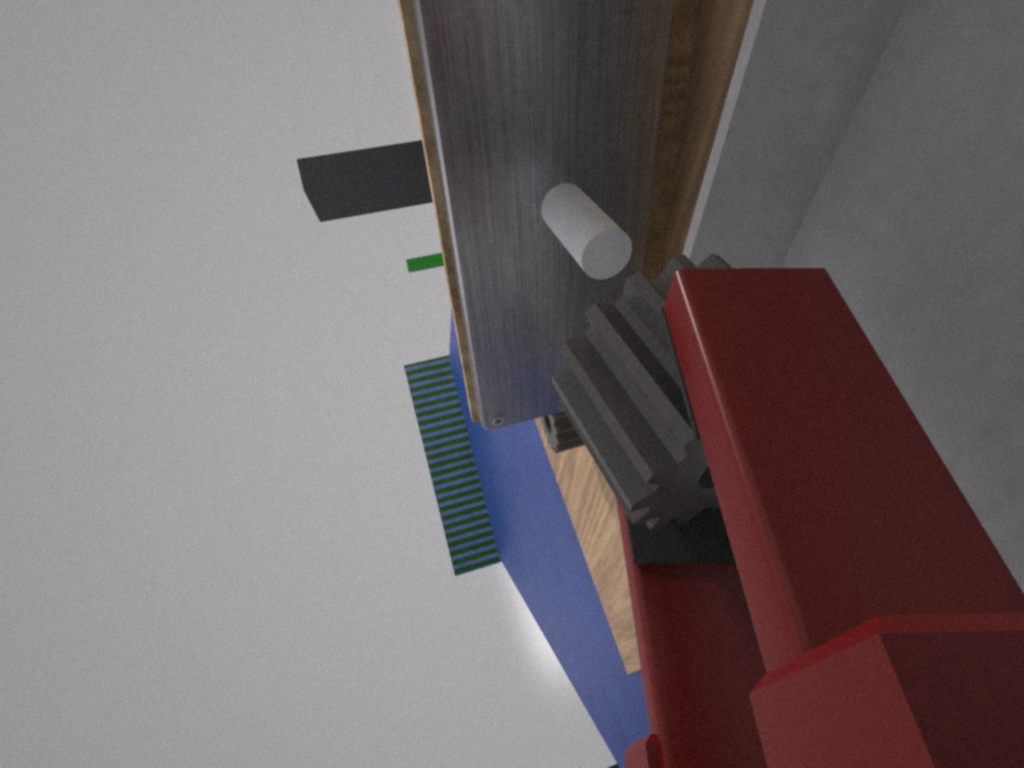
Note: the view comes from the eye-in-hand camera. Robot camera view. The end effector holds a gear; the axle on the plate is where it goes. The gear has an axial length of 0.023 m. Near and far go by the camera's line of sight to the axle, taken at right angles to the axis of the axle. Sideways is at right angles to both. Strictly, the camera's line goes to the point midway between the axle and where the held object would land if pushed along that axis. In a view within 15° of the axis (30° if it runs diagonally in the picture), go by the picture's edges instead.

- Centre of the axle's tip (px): [606, 255]
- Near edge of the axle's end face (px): [592, 237]
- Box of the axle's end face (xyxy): [581, 229, 631, 279]
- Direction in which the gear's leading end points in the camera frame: [-0.40, -0.71, 0.57]
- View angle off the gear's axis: 59°
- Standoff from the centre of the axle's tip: 36.6 mm
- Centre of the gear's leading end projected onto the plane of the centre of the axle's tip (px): [566, 242]
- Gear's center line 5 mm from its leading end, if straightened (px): [663, 362]
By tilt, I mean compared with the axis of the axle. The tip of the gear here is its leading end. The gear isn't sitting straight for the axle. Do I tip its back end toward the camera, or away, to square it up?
Toward
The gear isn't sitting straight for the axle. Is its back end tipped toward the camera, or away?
Away
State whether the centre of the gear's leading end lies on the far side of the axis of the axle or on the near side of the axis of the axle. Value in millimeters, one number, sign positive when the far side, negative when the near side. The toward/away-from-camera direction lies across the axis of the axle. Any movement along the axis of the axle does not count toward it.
-9.5
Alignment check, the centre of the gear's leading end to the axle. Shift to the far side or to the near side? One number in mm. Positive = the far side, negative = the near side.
+9.5
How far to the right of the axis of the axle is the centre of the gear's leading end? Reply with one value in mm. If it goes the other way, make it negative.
-4.7
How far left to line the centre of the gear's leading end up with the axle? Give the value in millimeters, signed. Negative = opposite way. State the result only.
-4.7
